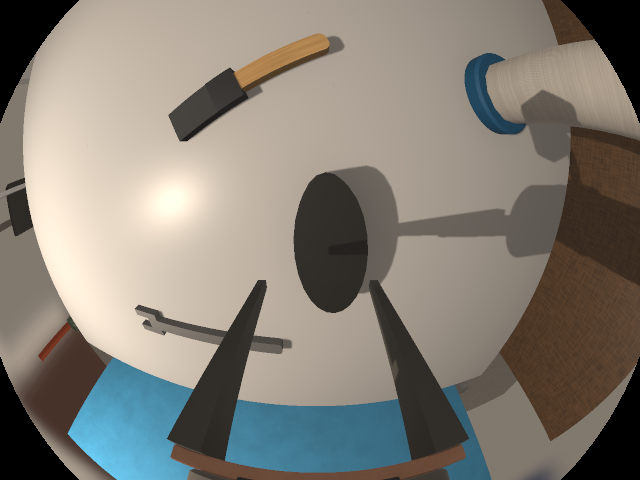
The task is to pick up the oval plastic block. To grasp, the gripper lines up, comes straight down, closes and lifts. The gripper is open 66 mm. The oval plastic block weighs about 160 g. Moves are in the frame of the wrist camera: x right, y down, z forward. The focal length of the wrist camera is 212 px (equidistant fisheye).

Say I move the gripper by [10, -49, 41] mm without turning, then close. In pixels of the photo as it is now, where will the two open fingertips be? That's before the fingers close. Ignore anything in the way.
[290, 214] and [370, 214]

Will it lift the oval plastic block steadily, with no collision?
Yes.
